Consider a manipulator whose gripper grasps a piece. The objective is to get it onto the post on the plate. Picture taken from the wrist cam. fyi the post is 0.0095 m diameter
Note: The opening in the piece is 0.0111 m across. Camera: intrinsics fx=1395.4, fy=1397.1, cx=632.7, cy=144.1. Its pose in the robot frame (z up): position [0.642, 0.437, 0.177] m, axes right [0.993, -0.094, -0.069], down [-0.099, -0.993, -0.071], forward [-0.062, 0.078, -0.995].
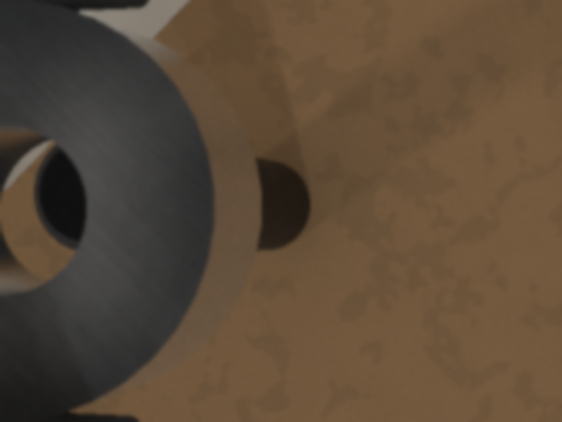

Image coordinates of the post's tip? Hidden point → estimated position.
x=88, y=190

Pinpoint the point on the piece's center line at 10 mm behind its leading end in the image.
x=16, y=210

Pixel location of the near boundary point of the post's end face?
x=138, y=194

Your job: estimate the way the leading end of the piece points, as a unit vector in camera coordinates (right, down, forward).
[-0.01, 0.05, 1.00]

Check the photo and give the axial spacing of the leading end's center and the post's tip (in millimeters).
1.2 mm

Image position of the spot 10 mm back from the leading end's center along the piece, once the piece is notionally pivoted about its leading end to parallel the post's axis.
x=5, y=206

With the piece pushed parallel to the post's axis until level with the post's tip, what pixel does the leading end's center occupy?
x=82, y=210

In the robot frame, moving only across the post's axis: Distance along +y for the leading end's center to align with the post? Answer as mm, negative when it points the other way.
1.5

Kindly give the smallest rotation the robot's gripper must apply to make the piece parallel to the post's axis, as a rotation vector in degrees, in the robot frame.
[-2, -4, 0]

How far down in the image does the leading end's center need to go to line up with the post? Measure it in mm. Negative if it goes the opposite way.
-1.5

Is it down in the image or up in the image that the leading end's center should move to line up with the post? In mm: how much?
Up, 1.5 mm

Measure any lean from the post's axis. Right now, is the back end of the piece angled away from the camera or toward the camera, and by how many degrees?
Toward the camera, 4 degrees

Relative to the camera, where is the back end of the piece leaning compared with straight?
Toward the camera

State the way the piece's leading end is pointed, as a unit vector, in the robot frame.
[-0.07, 0.03, -1.00]
